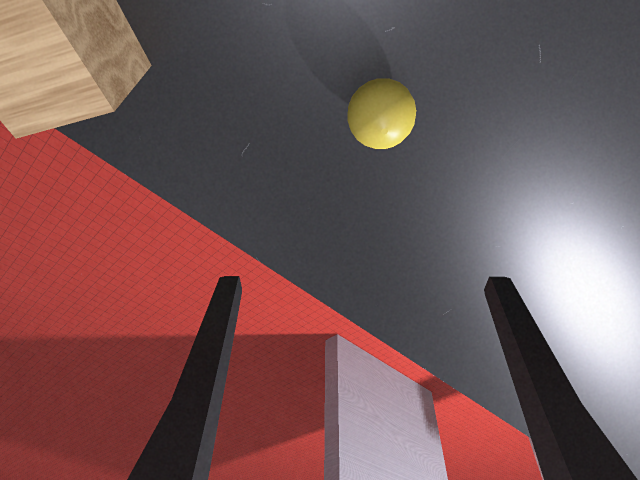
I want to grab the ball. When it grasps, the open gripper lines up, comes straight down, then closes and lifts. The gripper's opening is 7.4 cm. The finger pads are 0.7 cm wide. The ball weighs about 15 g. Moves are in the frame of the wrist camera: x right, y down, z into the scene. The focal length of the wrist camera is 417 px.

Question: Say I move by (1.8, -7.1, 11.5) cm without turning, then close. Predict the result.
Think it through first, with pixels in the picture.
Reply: Open fingertips: (308, 139) and (437, 138)
Their height above the table: 1.1 cm
Way in: clear.
The fingers overlap it by 1.7 cm from their tips.
They only catch its edge, so the first finger pushes it aside.
Answer: A finger catches its edge, and pushes it aside.

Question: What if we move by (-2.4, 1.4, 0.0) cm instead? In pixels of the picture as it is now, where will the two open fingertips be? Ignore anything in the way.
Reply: (161, 329) and (405, 331)

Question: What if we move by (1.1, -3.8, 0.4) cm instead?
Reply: (277, 160) and (516, 159)

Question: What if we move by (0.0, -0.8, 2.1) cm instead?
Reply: (252, 253) and (462, 253)

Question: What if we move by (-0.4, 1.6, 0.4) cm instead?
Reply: (231, 330) and (468, 331)

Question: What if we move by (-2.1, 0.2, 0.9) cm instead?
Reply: (182, 284) and (410, 285)

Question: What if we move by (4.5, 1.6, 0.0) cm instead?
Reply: (387, 335) and (635, 336)

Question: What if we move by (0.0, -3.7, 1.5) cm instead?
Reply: (249, 169) and (468, 168)
